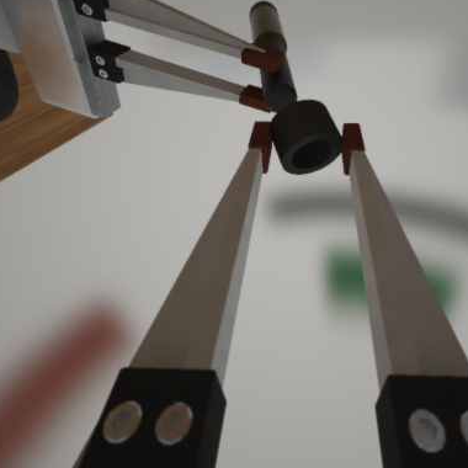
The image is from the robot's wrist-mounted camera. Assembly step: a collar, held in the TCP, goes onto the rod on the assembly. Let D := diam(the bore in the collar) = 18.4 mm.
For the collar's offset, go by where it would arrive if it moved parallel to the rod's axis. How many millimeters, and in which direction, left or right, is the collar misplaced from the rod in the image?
5.7 mm, right
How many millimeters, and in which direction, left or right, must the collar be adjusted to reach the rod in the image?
5.7 mm, left
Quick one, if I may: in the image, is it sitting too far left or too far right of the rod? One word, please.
right
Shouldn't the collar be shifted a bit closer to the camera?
No
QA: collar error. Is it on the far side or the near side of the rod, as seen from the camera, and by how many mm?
Near side, 3.7 mm
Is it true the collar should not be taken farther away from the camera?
No
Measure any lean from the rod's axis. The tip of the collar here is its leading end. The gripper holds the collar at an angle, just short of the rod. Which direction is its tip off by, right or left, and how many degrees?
Left, 9 degrees
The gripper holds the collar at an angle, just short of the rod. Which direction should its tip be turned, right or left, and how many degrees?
Right, 9 degrees
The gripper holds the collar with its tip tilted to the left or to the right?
The tip is tilted to the left.
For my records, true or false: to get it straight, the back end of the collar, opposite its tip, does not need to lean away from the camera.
True
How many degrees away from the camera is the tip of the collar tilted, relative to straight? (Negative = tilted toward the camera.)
-16°
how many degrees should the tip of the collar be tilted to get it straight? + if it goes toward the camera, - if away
-16°
